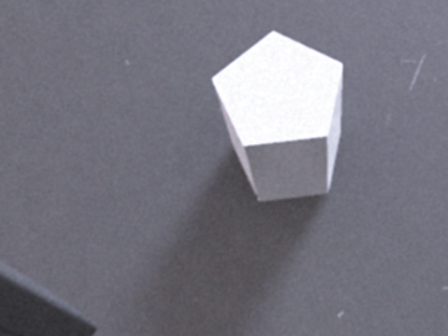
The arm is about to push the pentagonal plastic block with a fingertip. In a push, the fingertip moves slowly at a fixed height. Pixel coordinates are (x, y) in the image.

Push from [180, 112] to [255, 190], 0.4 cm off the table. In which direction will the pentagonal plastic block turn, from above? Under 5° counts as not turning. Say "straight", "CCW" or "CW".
CCW
